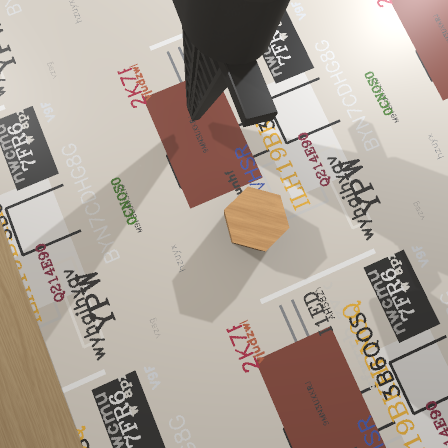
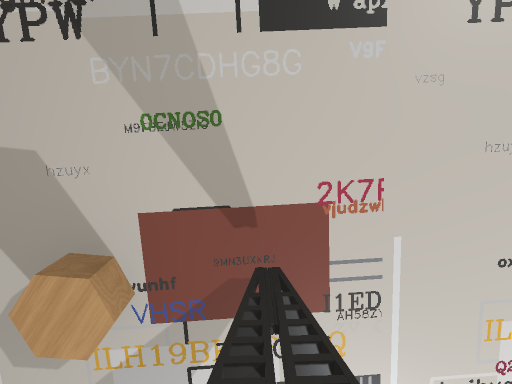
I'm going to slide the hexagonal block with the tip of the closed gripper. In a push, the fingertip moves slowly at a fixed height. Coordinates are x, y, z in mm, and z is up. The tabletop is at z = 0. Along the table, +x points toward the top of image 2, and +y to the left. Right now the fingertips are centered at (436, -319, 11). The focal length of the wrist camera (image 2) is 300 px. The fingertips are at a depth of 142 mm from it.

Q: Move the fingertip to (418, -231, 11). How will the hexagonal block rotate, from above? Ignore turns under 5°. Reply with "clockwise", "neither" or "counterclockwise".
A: clockwise

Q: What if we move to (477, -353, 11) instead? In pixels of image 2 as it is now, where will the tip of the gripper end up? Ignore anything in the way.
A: (341, 185)

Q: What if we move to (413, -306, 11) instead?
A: (239, 317)
